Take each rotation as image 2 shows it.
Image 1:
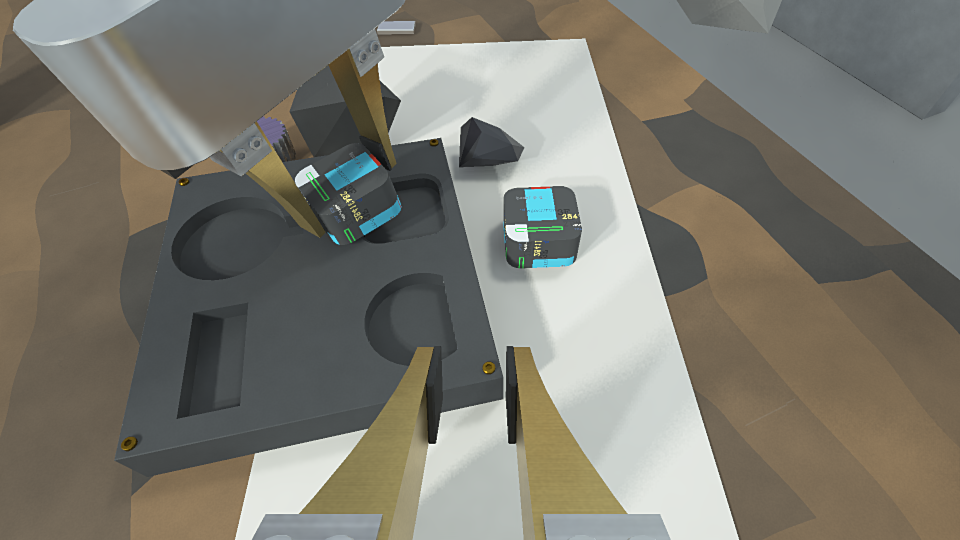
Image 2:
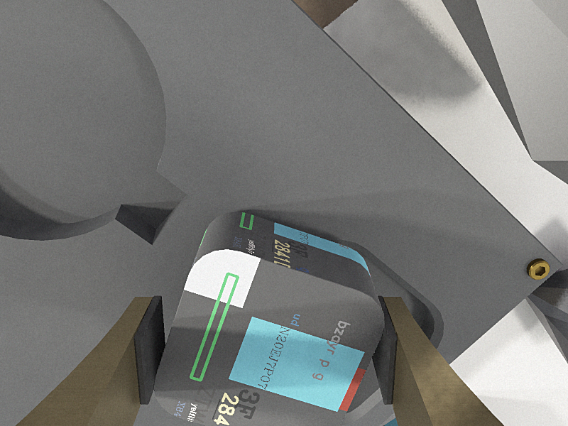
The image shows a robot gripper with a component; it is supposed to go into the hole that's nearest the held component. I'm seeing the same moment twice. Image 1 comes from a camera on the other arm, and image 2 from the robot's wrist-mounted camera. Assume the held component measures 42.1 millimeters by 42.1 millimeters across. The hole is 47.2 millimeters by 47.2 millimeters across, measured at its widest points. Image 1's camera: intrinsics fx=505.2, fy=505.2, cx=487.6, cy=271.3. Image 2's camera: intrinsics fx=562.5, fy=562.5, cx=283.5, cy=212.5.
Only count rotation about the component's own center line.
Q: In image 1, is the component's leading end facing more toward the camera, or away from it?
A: away
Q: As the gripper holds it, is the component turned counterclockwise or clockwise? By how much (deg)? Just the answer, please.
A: clockwise, 20°
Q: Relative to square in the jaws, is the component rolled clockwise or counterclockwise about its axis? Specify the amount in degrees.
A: clockwise, 20°
